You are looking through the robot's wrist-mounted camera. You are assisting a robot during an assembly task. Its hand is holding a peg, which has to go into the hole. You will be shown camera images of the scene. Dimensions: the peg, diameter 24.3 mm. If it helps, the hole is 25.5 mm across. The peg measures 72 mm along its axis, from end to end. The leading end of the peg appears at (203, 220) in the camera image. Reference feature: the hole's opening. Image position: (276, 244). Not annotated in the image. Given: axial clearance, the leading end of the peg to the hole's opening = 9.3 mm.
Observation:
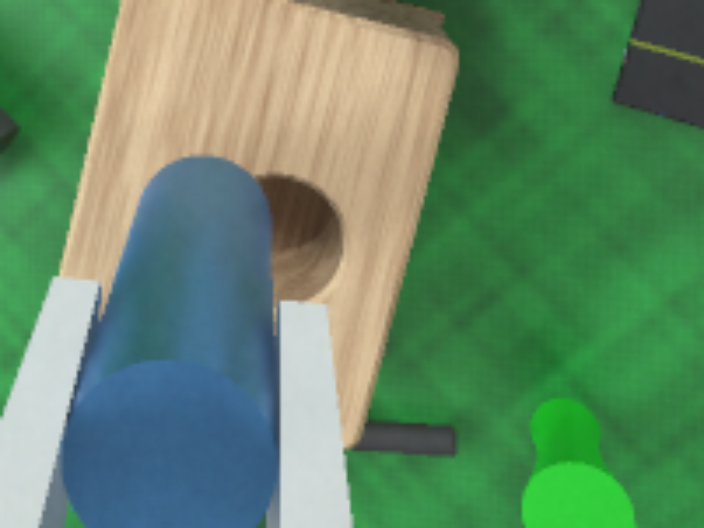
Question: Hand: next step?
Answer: Shift the peg 14 mm right and 7 mm away from the camera. Then push it straight in.
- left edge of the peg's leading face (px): (136, 213)
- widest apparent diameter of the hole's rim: 135 px
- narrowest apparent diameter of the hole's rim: 129 px
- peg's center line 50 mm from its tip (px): (183, 362)
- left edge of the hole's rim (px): (209, 237)
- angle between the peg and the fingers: 17.2 degrees
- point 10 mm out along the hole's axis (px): (276, 267)
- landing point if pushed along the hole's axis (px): (206, 202)
